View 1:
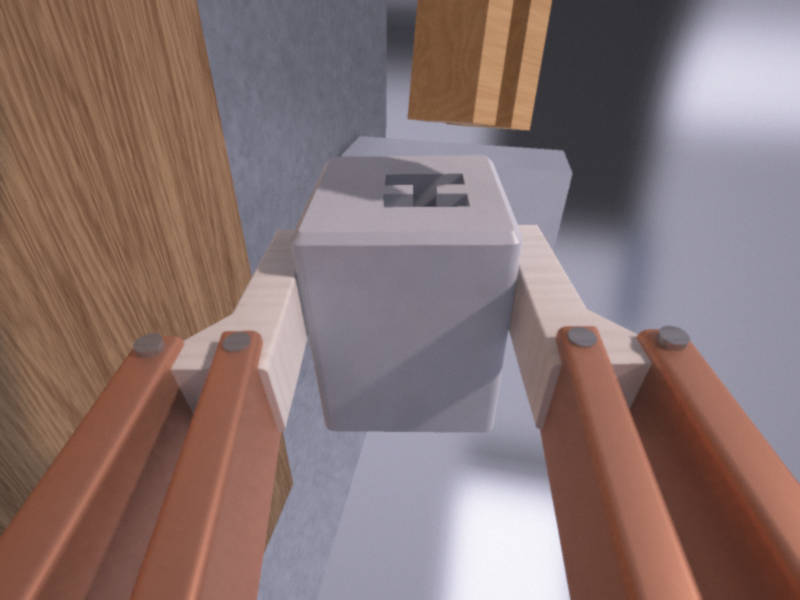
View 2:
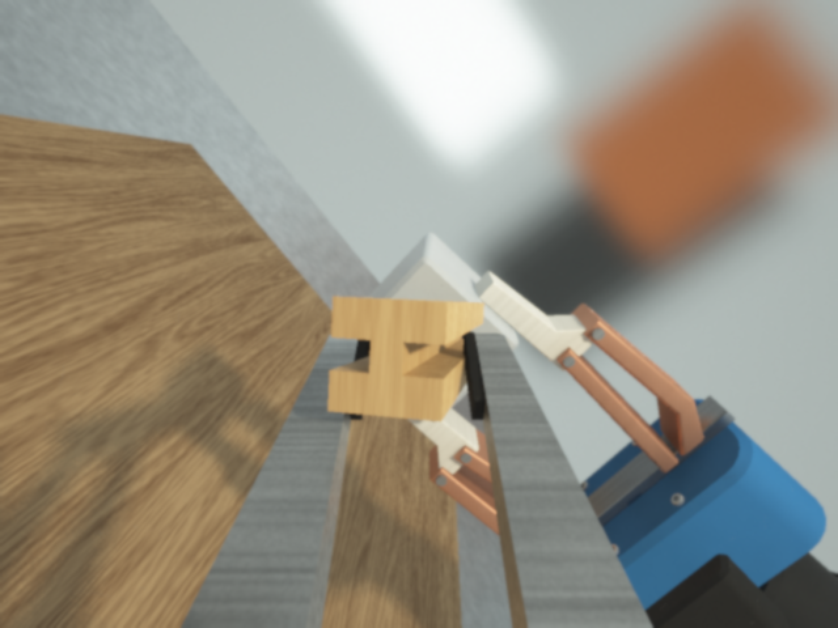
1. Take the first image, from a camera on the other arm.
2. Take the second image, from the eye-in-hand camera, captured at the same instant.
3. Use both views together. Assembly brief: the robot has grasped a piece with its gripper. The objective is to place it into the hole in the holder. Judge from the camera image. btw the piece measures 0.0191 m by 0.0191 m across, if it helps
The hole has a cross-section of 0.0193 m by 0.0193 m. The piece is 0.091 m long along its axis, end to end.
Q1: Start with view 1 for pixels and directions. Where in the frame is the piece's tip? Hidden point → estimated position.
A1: [468, 124]

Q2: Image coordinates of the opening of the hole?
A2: [424, 189]

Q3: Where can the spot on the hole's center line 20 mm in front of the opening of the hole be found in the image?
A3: [426, 98]

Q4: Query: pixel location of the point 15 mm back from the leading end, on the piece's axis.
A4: [477, 48]

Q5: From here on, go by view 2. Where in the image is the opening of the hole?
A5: [439, 339]

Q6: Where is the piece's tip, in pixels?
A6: [454, 329]

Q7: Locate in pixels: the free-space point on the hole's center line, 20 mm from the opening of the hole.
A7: [439, 359]

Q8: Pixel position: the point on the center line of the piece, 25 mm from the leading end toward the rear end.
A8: [443, 334]

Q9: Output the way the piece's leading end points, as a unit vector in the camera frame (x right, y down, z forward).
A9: [0.19, -0.02, 0.98]

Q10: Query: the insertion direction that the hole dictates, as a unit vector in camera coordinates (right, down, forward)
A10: [0.05, -0.29, 0.96]

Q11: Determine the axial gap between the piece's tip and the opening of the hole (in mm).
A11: 14.0 mm

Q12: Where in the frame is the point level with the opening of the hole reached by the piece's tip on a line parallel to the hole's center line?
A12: [453, 317]

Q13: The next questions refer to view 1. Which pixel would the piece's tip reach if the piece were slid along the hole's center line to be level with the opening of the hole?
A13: [464, 185]

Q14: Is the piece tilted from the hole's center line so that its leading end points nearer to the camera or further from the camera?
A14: Nearer

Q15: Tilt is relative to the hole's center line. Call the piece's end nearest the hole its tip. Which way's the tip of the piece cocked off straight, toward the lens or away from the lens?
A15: Toward

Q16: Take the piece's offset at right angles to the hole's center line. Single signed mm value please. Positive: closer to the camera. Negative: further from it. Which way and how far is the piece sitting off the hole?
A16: -2.9

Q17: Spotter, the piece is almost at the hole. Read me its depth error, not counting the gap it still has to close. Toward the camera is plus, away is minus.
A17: -2.9 mm

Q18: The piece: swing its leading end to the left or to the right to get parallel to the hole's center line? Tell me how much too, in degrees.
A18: Right, 5 degrees

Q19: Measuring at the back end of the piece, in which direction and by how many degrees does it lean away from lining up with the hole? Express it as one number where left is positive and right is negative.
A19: -5°

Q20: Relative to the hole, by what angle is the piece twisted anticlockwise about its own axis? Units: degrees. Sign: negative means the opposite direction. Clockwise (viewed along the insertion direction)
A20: -48

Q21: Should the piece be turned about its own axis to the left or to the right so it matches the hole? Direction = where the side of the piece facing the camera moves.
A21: Right
